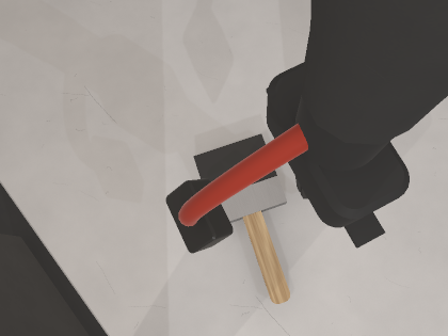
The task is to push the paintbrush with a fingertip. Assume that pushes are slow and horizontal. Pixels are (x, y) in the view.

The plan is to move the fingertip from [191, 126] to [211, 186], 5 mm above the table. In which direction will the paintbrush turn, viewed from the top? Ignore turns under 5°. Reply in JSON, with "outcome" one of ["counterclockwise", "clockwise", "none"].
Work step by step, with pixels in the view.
In the view, it goes mostly down.
The center of mass is at [247, 202].
The push's line passes left of the center of mass.
Pushing down, left of the center of mass, turns it counterclockwise.
Answer: {"outcome": "counterclockwise"}
